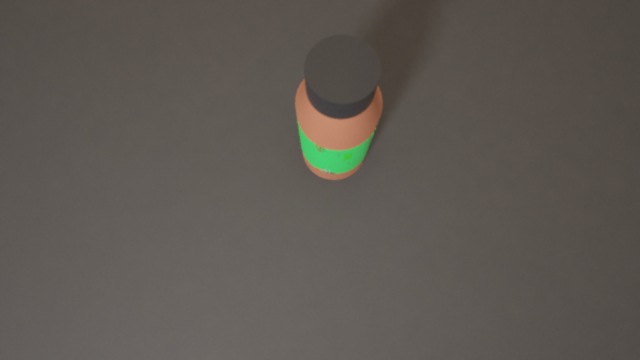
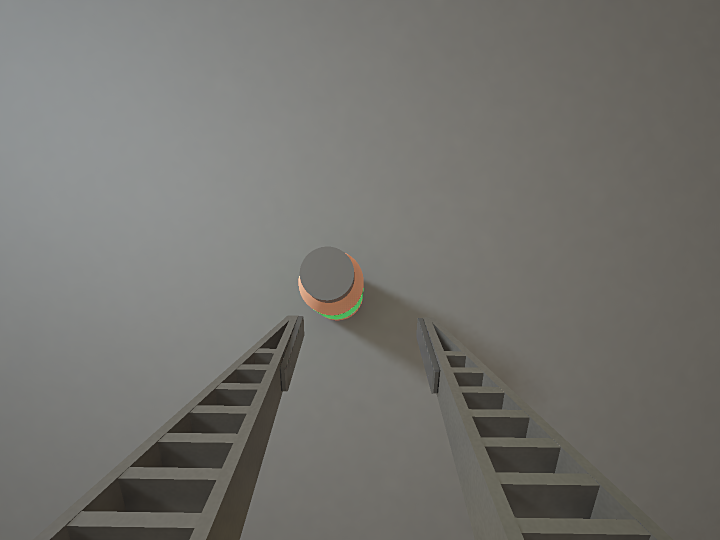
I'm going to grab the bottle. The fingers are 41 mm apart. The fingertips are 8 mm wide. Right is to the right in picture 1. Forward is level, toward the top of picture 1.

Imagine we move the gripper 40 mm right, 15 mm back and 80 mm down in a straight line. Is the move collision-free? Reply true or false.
true
